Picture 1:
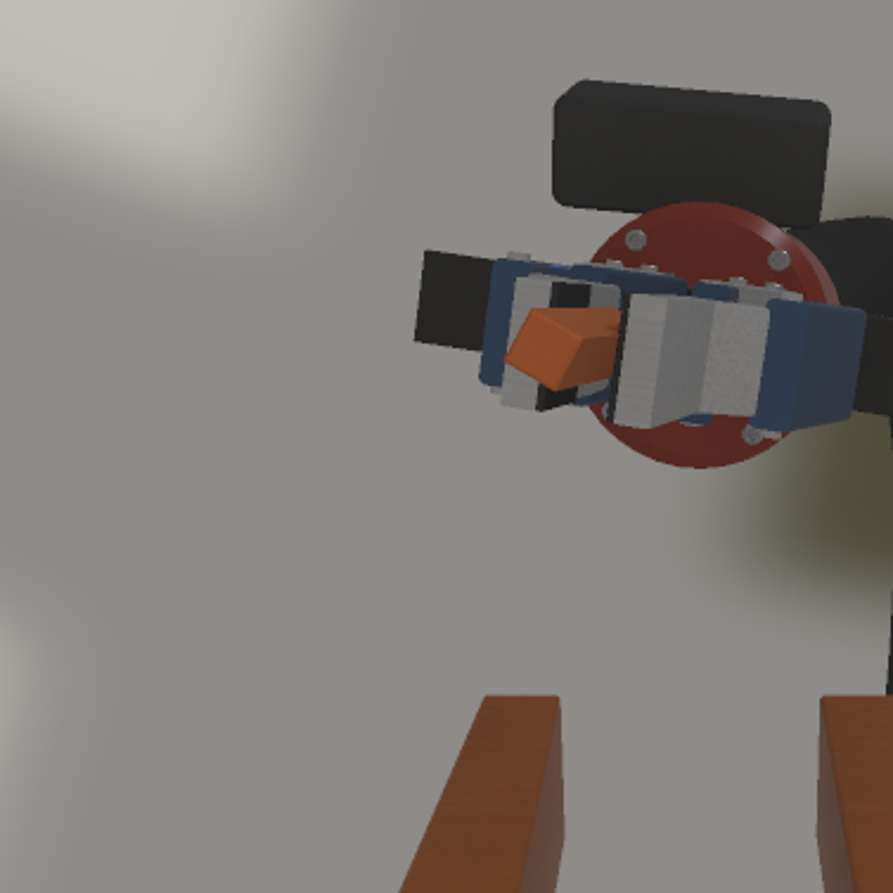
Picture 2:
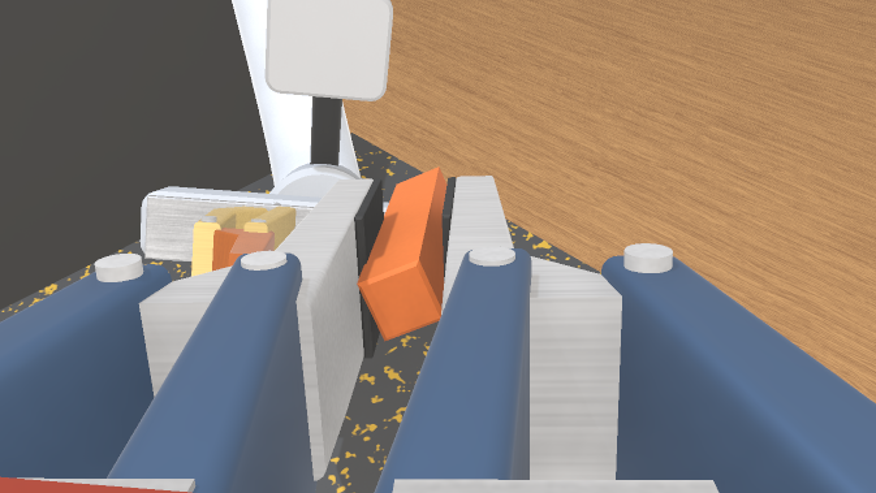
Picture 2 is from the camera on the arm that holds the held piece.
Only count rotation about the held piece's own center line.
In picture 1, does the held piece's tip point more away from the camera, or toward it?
Toward

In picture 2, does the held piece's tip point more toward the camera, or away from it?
Away

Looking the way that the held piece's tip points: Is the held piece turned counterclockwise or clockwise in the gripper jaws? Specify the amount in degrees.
Counterclockwise, 21 degrees

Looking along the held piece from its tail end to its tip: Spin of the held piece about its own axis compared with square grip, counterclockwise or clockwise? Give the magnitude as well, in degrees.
Counterclockwise, 21 degrees
